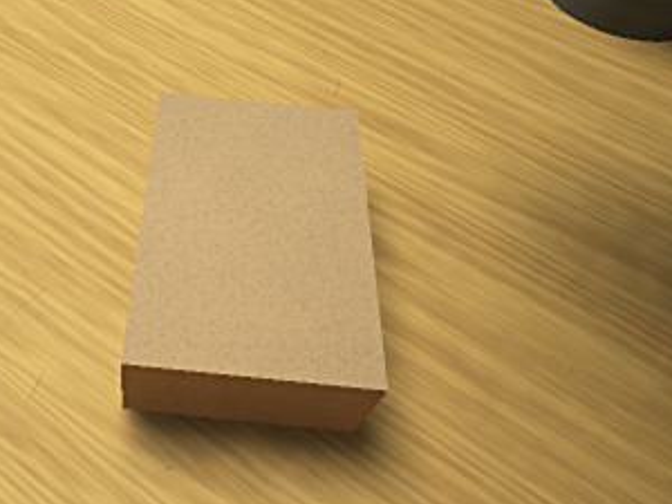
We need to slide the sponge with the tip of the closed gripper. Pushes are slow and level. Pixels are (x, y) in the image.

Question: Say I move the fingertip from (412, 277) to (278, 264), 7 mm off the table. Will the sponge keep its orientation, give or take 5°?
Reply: Yes.

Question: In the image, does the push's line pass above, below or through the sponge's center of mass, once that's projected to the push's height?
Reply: Through it

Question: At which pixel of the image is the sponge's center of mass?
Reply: (248, 248)

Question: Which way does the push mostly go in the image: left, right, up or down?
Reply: left
